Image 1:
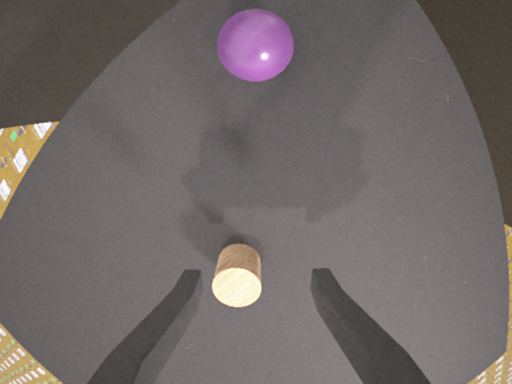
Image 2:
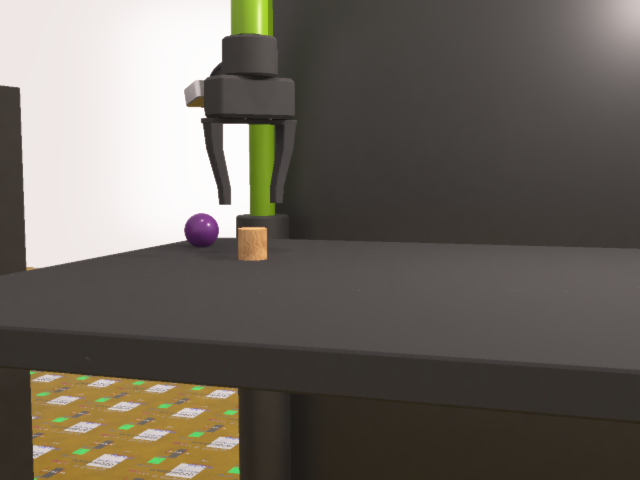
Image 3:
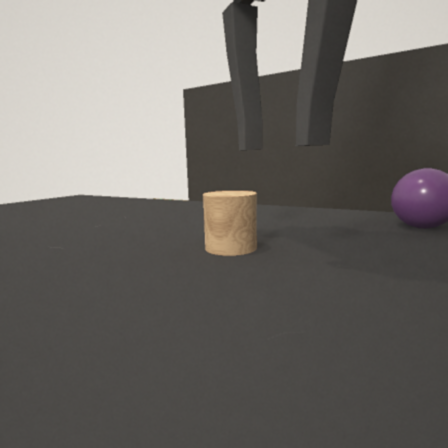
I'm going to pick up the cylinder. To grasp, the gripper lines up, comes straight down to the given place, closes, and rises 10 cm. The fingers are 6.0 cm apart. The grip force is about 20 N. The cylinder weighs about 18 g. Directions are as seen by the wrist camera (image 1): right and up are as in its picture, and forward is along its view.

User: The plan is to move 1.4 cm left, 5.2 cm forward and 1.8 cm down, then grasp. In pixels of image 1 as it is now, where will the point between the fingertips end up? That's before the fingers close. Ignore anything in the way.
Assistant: (237, 280)

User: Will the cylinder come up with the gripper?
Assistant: Yes.
